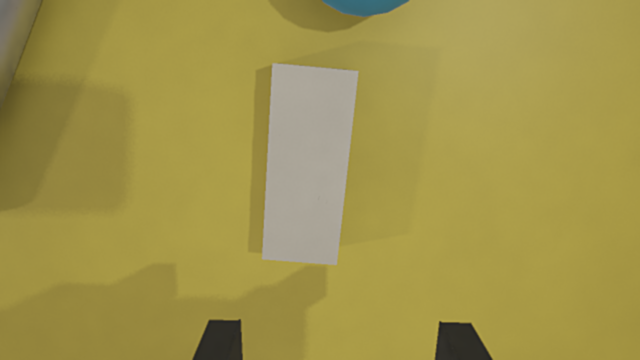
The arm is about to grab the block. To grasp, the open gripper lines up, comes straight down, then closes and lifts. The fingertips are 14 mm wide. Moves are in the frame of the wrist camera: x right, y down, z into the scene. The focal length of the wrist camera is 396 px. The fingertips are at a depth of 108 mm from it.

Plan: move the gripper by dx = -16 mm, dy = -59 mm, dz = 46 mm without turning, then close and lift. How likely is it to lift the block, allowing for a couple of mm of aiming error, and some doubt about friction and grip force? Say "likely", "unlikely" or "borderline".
borderline

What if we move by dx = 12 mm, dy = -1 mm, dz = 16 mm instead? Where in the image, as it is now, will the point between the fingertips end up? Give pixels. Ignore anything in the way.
(374, 318)

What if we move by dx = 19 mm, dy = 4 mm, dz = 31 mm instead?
(389, 315)

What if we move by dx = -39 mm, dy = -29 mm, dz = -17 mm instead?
(174, 246)

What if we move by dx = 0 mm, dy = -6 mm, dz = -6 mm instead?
(340, 327)

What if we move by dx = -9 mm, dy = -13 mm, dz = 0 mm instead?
(305, 295)

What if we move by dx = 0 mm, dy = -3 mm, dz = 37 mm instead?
(334, 292)
